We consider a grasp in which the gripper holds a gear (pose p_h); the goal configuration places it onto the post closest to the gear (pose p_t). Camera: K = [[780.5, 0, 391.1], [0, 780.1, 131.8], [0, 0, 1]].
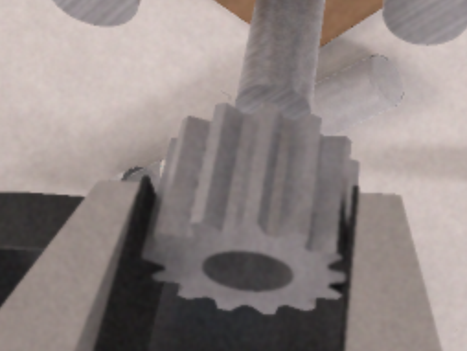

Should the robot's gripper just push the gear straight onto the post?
Yes. It's lined up and straight, so guide it straight on.

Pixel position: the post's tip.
x=273, y=108

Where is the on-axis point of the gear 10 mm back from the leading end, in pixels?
x=255, y=226

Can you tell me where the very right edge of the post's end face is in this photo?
x=310, y=114

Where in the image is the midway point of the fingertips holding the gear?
x=257, y=214

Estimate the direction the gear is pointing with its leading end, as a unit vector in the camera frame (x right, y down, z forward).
[0.04, -0.81, 0.59]

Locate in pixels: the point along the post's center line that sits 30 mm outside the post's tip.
x=239, y=314

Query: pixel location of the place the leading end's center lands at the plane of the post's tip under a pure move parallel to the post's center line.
x=274, y=108
